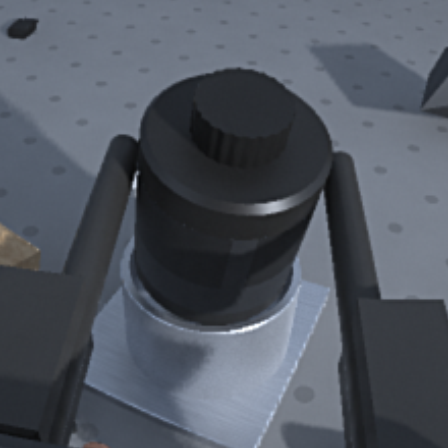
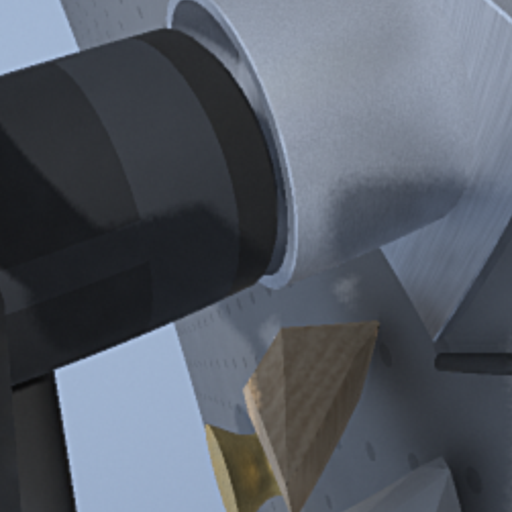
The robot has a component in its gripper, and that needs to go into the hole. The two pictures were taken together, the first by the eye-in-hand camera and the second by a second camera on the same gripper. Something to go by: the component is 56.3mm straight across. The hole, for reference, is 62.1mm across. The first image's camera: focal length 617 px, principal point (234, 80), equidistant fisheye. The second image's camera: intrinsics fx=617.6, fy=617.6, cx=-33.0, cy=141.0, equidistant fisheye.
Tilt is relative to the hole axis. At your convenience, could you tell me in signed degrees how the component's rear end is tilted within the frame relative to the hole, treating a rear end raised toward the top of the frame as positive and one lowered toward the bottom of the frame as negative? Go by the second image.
-1.6°

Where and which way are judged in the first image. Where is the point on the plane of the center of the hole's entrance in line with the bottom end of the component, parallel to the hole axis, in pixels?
(210, 273)

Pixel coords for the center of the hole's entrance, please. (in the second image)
(223, 138)

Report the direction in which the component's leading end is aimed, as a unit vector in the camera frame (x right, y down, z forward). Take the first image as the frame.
[-0.14, 0.75, 0.64]

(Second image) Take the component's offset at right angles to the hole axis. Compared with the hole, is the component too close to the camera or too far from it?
Too close

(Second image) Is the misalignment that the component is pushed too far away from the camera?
No

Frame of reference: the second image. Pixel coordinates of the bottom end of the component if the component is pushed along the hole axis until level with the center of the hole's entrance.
(232, 148)

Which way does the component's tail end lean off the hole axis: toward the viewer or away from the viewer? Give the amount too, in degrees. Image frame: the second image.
13.6° toward

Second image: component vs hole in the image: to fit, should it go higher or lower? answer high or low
high

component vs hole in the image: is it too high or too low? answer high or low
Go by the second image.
low

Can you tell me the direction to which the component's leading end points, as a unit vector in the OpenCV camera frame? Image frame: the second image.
[0.95, -0.30, 0.11]

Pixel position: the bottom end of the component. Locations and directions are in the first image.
(211, 259)

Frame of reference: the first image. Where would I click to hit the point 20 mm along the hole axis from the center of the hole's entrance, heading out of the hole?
(214, 224)

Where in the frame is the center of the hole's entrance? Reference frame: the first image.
(211, 263)

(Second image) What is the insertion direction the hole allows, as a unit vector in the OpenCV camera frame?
[0.94, -0.31, -0.12]

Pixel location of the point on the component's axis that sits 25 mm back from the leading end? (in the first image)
(219, 219)

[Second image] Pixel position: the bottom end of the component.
(201, 158)

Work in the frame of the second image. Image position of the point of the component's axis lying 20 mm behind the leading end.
(116, 190)
